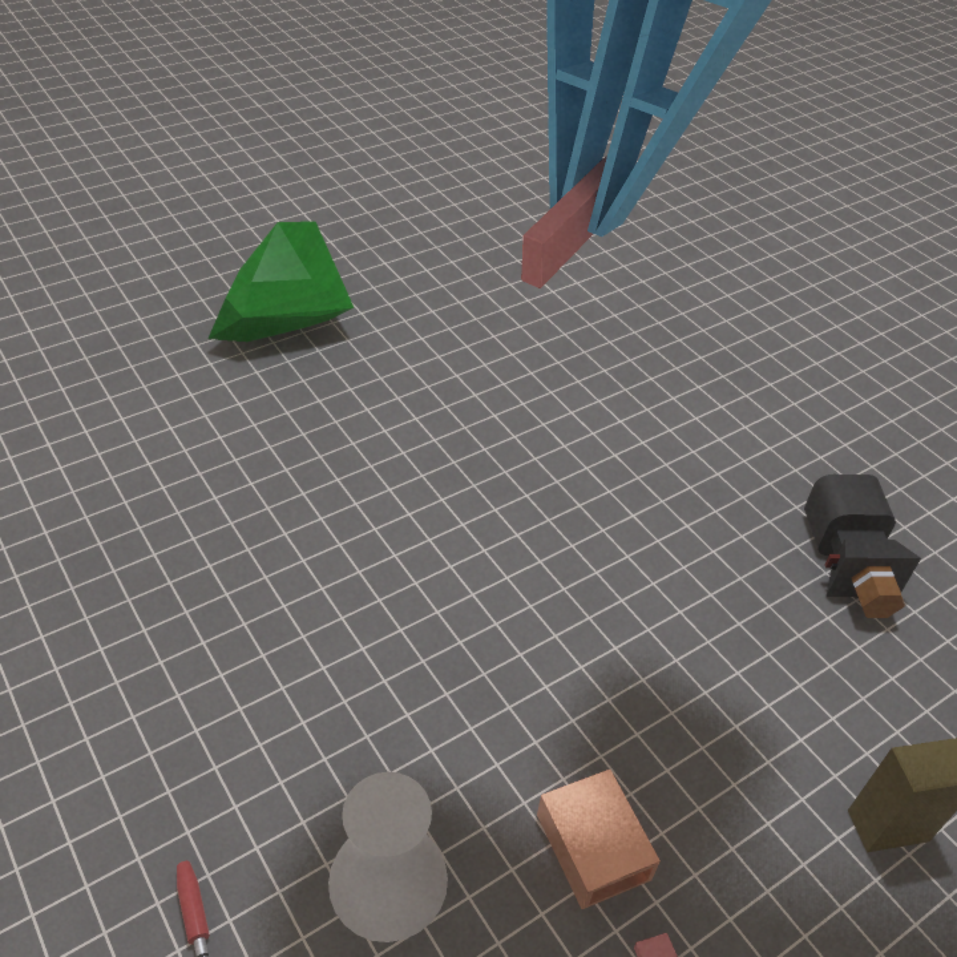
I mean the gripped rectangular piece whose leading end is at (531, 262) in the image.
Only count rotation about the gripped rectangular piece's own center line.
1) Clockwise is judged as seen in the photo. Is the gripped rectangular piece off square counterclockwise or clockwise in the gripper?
counterclockwise
